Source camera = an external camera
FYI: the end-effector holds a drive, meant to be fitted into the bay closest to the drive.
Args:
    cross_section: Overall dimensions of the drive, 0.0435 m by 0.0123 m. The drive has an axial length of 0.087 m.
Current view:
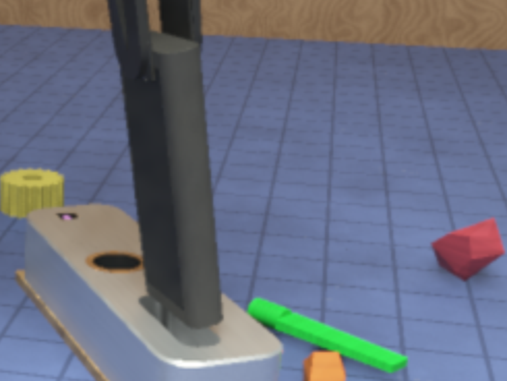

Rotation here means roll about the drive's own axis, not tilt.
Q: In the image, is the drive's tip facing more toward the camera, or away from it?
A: Away
